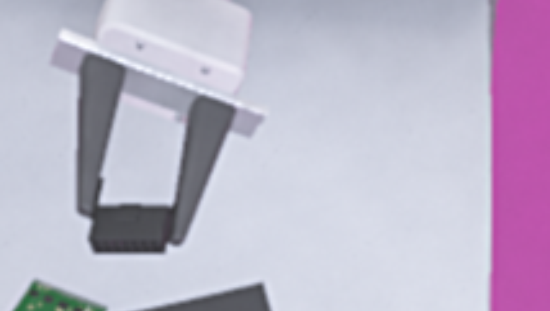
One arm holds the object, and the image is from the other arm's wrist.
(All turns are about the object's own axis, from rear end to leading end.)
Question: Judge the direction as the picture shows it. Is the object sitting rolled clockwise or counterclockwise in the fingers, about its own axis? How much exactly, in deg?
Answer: Counterclockwise, 31 degrees
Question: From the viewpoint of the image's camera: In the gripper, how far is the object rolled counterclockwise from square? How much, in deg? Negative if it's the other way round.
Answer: 31
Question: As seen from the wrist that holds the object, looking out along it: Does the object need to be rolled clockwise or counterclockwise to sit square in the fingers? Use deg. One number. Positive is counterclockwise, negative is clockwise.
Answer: 31
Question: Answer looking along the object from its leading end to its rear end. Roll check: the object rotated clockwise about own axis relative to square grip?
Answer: No
